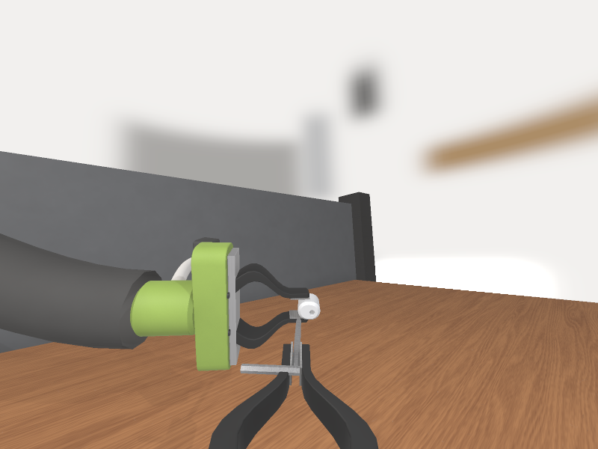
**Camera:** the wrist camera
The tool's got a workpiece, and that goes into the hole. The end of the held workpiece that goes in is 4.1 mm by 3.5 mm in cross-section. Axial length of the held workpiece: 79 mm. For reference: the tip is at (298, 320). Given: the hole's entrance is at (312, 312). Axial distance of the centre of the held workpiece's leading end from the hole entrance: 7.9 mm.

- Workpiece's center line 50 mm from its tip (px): (297, 346)
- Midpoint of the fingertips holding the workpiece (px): (296, 350)
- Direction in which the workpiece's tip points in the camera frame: [0.02, 0.10, 1.00]
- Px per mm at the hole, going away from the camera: 1.1
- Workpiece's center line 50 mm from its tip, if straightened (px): (297, 369)
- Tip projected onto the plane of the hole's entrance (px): (298, 314)
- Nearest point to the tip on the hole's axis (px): (312, 318)

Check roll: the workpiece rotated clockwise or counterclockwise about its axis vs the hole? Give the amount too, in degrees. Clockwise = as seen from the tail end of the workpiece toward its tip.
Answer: Can't tell exactly from this view: somewhere between 37.0° clockwise and 18.0° counterclockwise. I'd look again from closer, or from another side.

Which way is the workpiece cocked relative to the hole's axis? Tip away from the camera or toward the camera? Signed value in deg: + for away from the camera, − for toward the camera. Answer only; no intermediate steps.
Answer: +16.6

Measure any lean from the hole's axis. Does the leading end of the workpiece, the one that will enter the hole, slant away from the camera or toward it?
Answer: away
